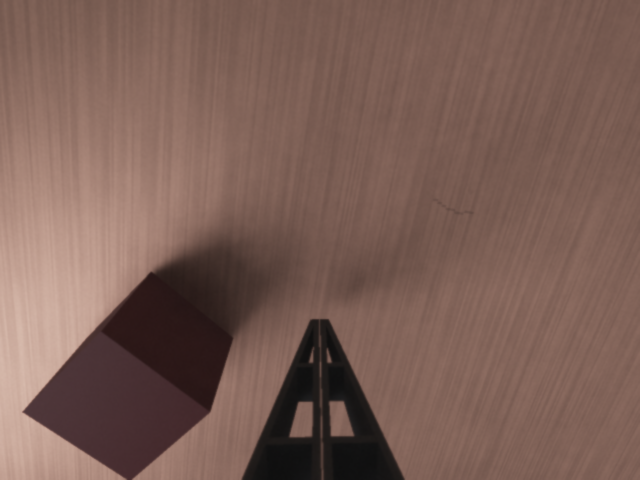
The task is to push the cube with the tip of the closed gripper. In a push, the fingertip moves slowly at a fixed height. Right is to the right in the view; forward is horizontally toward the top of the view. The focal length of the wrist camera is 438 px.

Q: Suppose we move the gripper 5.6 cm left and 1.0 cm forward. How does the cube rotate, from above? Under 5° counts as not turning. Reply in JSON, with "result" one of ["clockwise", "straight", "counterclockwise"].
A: {"result": "counterclockwise"}

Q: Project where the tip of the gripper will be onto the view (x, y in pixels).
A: (121, 297)

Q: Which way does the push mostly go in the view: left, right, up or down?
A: left

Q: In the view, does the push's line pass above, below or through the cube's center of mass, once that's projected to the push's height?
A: Above it

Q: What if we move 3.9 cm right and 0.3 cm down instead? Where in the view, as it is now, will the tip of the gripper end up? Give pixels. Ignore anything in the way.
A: (451, 321)
